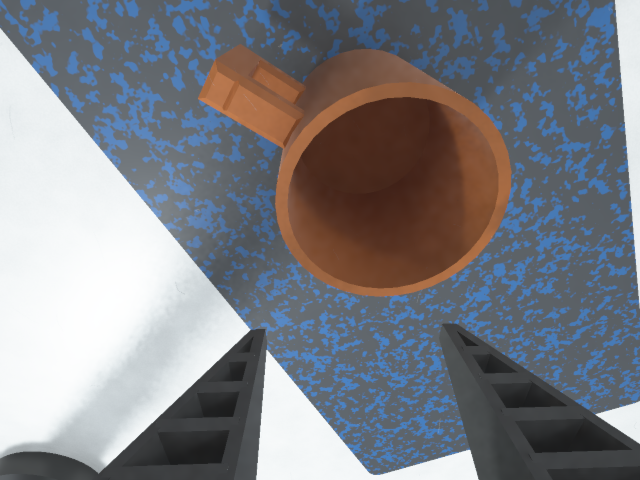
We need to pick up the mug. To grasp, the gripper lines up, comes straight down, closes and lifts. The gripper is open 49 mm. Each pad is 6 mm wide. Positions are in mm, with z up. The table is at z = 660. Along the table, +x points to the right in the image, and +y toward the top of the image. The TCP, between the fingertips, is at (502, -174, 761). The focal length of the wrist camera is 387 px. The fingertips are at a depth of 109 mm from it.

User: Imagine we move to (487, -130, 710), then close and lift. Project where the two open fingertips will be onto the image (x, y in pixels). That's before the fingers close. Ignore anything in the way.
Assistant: (227, 129) and (374, 125)

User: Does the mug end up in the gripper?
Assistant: Yes
